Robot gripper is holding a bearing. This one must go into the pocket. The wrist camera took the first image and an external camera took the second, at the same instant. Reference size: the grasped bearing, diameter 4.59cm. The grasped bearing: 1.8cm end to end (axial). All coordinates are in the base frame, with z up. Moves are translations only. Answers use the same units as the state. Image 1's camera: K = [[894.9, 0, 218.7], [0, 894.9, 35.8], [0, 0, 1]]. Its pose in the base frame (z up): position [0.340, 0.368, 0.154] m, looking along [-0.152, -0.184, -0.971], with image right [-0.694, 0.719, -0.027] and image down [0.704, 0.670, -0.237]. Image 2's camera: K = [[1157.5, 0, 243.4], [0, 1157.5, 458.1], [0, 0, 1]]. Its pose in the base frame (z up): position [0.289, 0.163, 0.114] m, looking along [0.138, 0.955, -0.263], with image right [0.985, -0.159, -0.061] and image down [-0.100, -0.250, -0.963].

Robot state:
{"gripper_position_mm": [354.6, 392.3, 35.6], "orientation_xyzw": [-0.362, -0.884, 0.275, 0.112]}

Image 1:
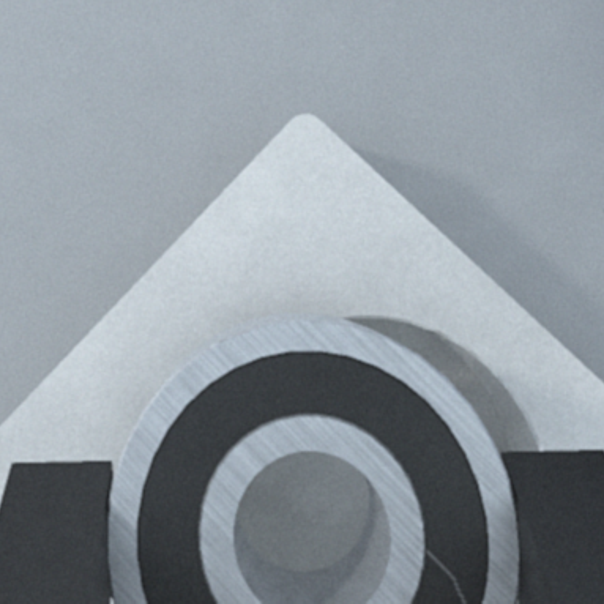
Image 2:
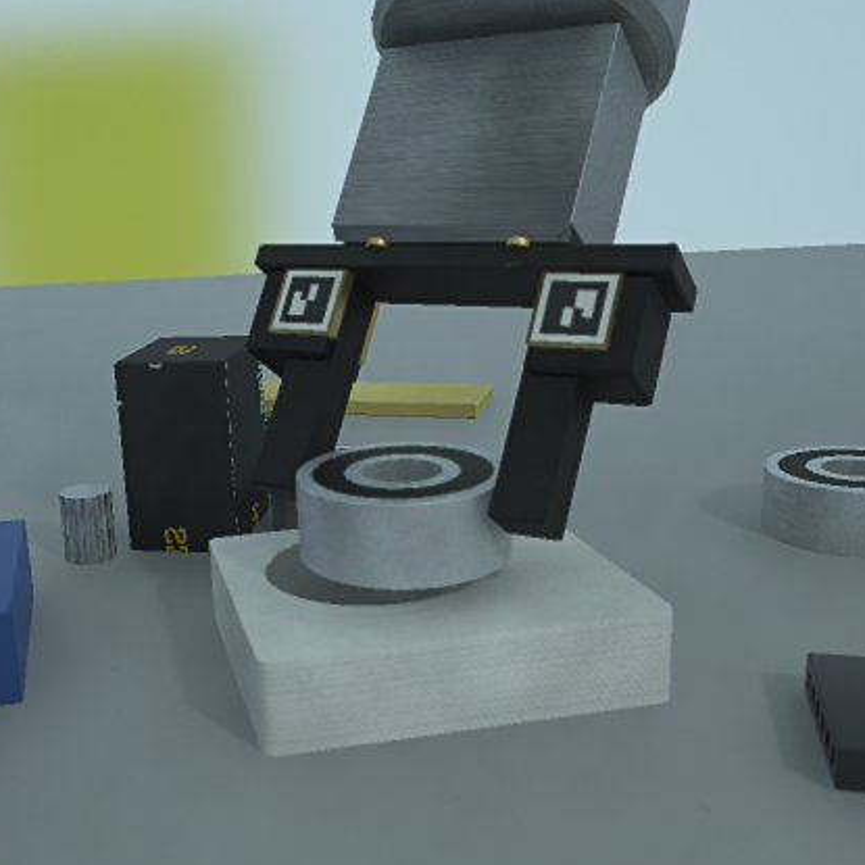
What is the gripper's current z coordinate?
35.6 mm
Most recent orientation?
[-0.362, -0.884, 0.275, 0.112]
